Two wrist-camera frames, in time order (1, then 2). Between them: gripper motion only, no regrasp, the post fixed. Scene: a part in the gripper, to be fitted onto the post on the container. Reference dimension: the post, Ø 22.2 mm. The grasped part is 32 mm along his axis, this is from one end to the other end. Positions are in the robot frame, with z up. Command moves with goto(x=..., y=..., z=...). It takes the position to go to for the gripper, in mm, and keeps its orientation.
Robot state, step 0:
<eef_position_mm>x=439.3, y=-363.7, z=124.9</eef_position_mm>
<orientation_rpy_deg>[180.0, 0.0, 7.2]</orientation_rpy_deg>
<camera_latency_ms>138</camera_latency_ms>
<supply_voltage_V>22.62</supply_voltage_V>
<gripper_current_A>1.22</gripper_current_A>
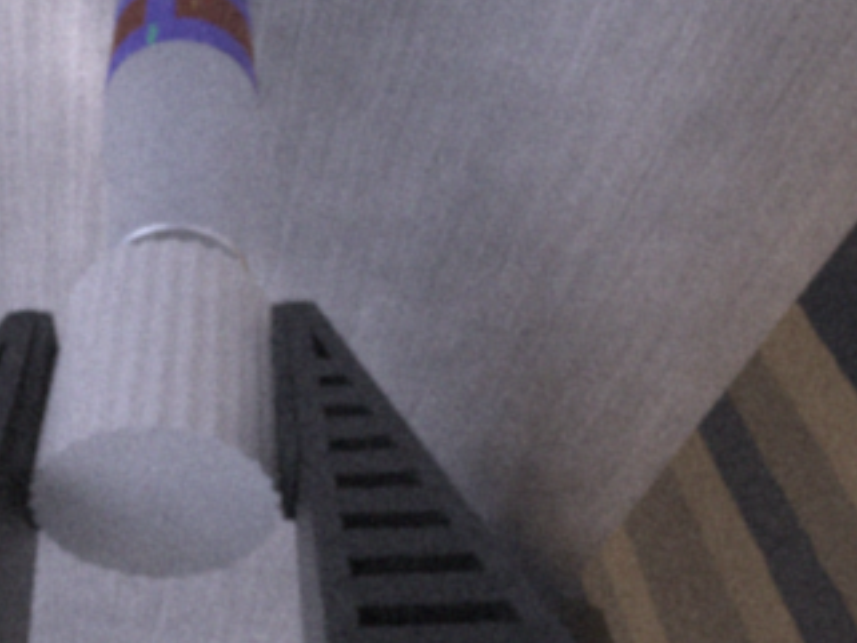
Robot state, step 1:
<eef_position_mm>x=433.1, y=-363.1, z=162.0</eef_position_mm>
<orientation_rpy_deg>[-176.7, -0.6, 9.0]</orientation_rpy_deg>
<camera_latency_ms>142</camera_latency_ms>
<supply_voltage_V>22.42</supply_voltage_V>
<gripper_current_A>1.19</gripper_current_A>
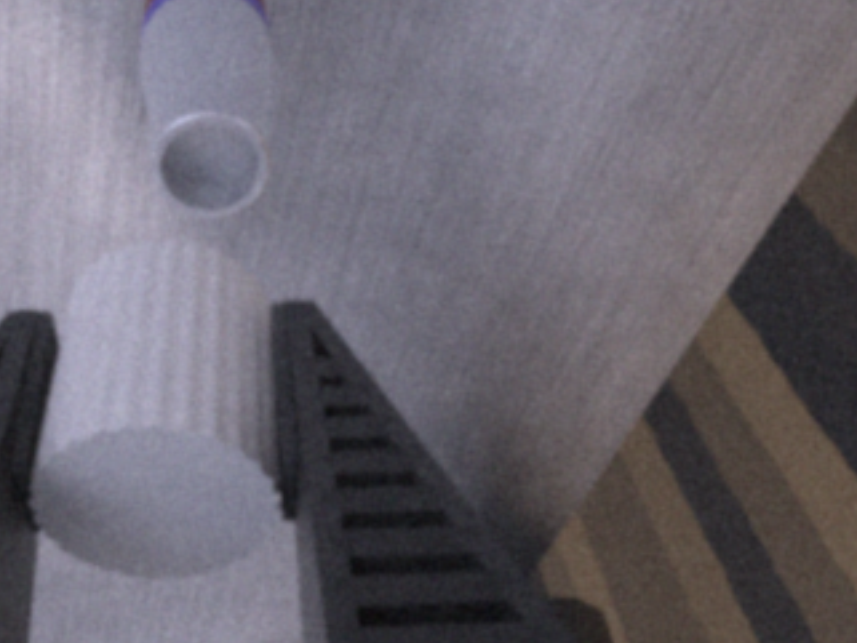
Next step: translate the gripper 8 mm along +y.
goto(x=433.1, y=-355.1, z=162.0)

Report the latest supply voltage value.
22.42 V
